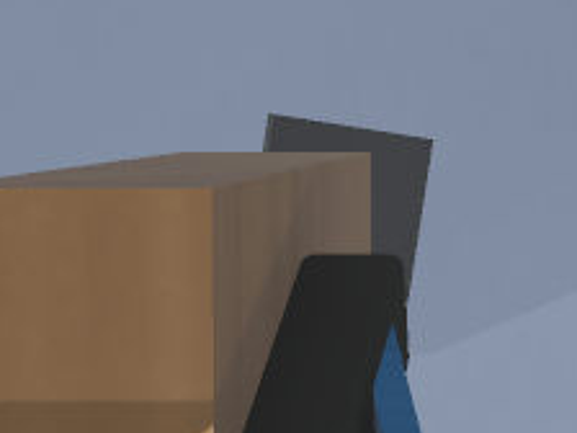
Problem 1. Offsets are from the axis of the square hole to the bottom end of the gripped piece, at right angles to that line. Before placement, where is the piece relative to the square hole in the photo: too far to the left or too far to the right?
It's too far to the right.
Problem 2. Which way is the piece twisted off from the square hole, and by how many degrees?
Counterclockwise, 9.1°
